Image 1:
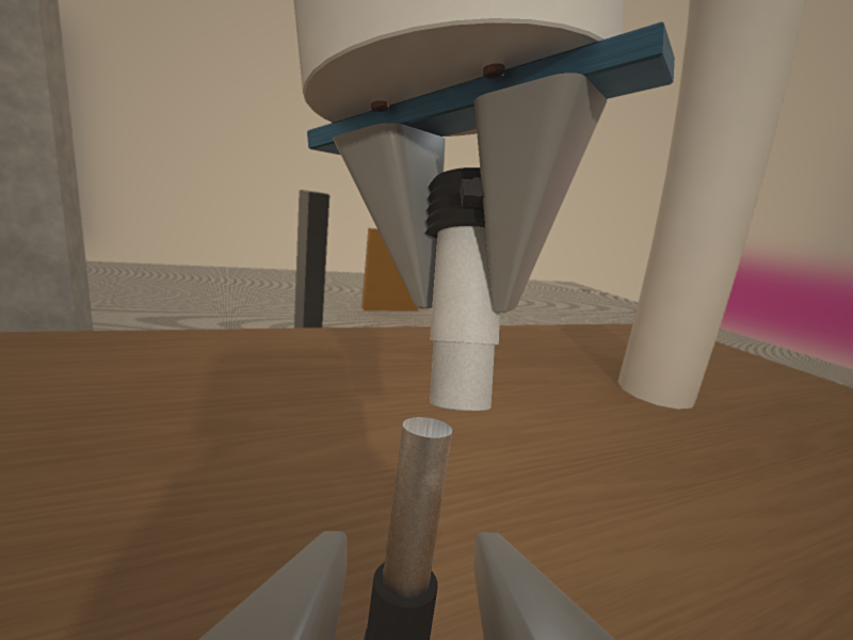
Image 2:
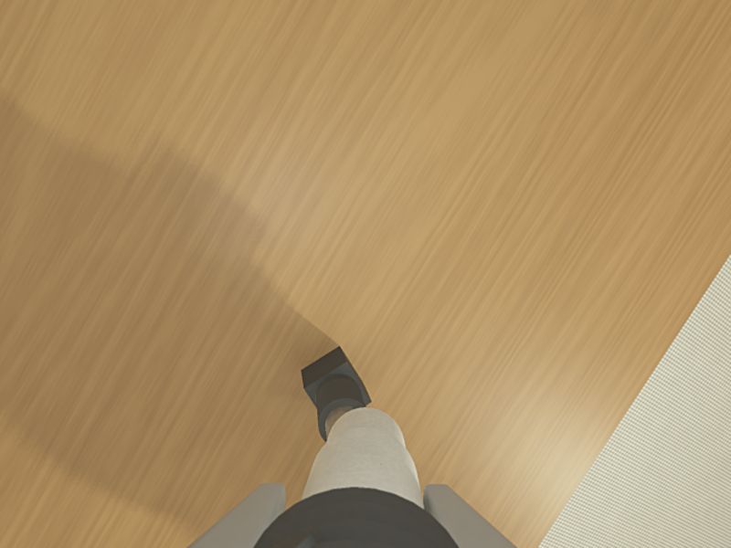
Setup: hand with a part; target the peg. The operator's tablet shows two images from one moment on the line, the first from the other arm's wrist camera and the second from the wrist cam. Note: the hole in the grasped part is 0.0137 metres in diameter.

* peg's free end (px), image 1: x=427, y=426
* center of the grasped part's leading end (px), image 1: x=460, y=405
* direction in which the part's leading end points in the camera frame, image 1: [-0.07, 1.00, -0.05]
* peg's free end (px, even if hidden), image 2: x=361, y=503
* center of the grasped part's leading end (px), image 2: x=365, y=446
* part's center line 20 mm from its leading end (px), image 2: x=363, y=485
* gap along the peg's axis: 2.6 mm
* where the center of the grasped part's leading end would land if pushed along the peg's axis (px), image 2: x=364, y=440
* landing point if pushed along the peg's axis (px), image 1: x=458, y=414
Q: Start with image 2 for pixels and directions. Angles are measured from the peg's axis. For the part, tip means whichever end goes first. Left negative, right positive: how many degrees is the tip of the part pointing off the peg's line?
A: 7°
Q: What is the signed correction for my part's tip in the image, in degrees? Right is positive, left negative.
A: -7°
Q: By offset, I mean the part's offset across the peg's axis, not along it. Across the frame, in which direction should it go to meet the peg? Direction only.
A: left
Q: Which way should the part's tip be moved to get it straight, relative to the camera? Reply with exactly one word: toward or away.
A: toward
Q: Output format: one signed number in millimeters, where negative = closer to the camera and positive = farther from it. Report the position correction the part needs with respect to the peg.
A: 15.0
